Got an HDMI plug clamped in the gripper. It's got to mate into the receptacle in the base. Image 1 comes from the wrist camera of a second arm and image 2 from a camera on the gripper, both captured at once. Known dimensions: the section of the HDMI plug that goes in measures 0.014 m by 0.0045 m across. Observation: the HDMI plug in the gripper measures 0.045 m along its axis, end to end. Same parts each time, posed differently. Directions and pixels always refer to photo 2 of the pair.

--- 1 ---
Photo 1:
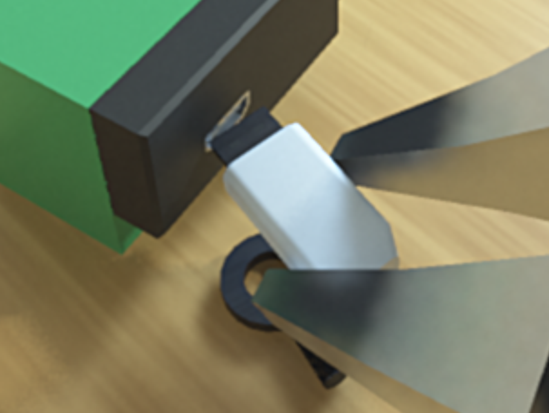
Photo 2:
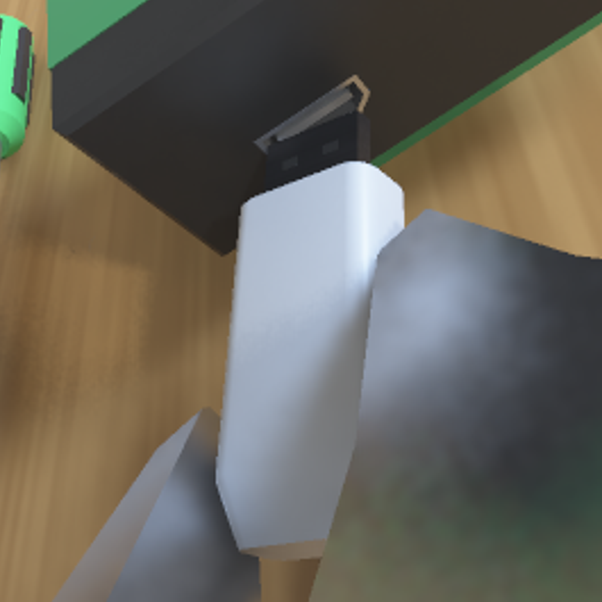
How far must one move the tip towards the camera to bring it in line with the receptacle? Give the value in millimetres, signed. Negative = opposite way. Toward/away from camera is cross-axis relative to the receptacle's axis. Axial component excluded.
0.0
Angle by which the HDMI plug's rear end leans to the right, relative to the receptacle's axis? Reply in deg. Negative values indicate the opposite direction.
-19
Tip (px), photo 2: (321,135)
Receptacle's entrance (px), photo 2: (316,121)
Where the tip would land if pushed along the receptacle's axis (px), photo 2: (316,121)
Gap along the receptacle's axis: 2.6 mm

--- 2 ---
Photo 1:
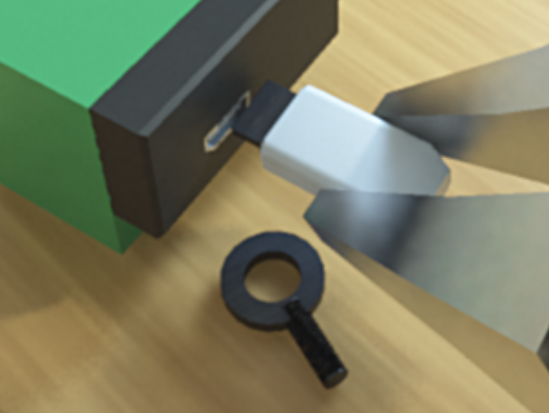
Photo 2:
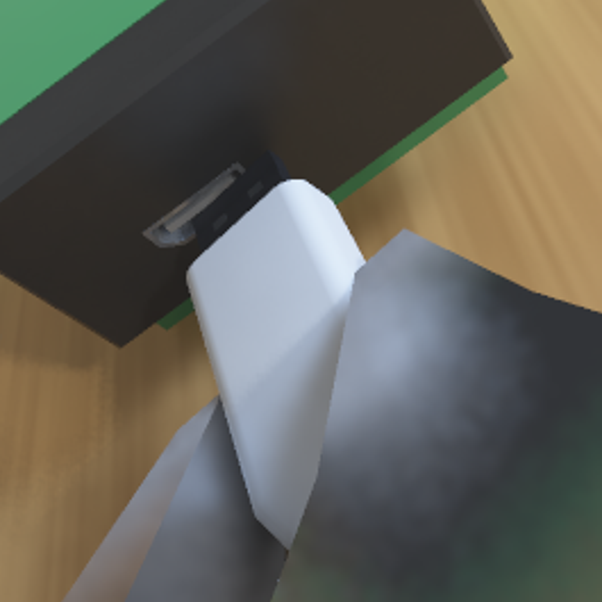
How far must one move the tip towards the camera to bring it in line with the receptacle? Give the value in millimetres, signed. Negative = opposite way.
-2.2
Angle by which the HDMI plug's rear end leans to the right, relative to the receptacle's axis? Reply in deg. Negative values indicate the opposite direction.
0
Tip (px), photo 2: (240,191)
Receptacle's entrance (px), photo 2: (203,209)
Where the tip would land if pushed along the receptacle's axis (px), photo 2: (236,182)
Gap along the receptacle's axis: 1.8 mm

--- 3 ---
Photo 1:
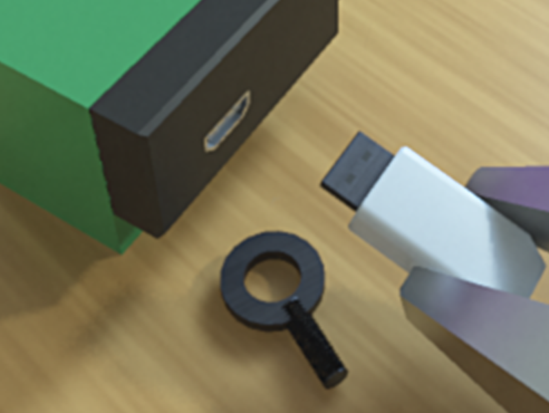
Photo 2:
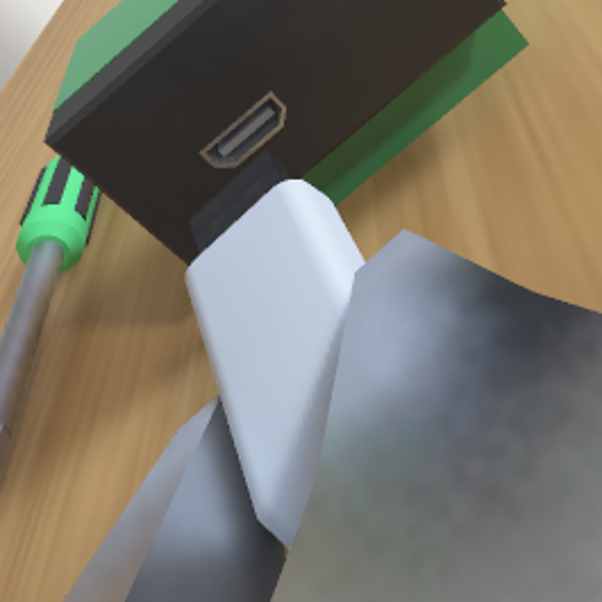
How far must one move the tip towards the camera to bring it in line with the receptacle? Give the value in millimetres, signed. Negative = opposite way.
-5.2
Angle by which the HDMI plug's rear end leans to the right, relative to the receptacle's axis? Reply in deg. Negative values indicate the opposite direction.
10
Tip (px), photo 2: (238,190)
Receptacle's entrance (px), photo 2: (247,134)
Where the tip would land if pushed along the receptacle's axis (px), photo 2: (225,109)
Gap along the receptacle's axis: 27.1 mm

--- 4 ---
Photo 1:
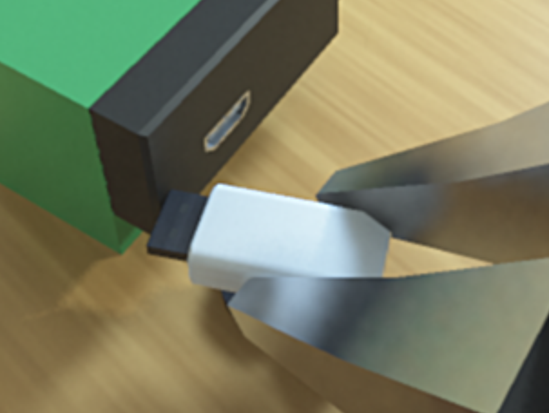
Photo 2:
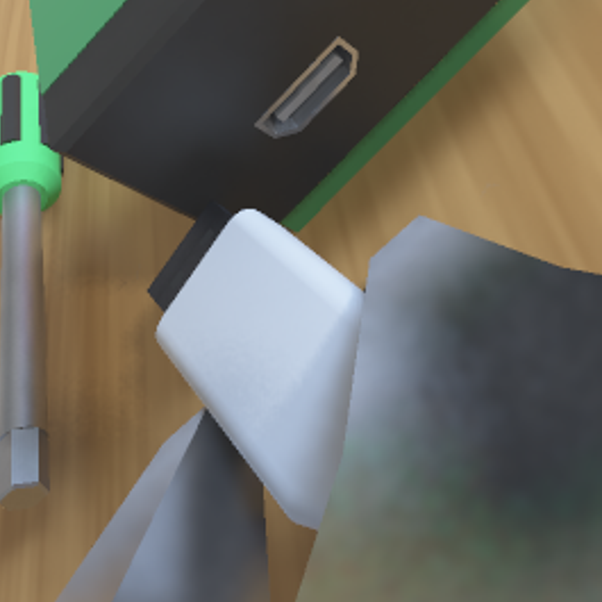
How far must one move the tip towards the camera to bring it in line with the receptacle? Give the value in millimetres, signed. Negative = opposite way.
14.2
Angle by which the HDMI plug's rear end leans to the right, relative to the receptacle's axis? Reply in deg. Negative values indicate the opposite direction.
17
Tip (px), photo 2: (190,250)
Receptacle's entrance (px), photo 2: (311,92)
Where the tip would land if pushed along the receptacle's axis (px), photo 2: (186,238)
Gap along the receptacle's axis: 2.4 mm
